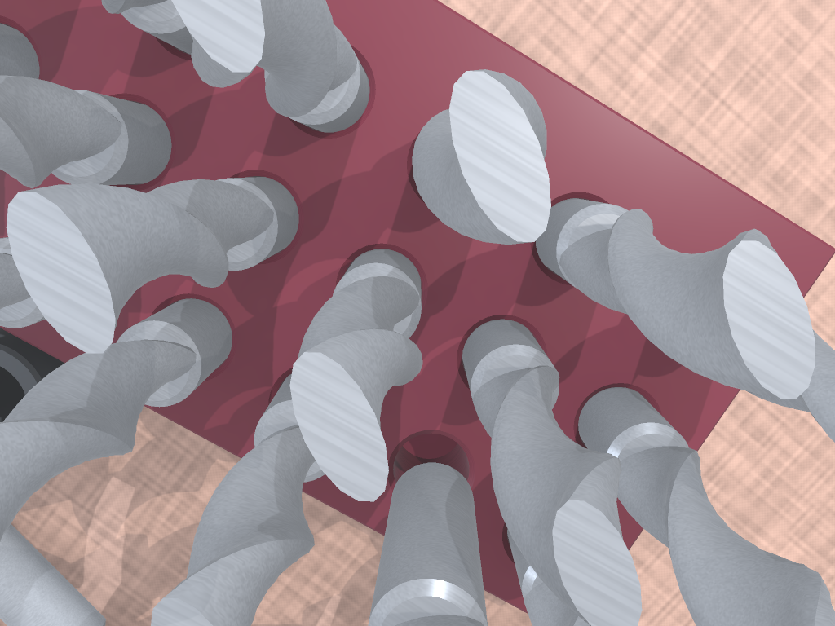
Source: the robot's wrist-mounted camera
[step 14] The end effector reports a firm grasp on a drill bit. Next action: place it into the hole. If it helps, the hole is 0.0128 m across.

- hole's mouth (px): (431, 471)
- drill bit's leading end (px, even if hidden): (432, 499)
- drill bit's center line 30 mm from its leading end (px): (429, 597)
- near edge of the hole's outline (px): (429, 435)
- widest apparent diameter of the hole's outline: 77 px
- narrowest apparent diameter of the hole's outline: 72 px
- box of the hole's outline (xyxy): [393, 435, 469, 507]
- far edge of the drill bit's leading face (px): (434, 530)
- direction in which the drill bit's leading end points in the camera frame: [0.03, -0.12, 0.99]
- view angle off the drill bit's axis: 21°
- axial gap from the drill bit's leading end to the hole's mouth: 10.5 mm
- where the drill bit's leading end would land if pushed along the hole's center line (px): (431, 472)
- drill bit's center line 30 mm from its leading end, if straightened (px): (437, 613)

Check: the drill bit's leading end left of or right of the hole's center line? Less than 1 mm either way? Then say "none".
none

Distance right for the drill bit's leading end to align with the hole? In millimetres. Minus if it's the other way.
0.0

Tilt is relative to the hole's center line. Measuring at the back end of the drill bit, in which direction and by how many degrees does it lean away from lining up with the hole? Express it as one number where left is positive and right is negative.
+2°

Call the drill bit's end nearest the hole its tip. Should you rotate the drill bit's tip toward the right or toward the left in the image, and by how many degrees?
Toward the left, 2°

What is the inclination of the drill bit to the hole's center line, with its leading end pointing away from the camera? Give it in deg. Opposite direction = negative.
+4

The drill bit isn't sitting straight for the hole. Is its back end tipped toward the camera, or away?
Toward
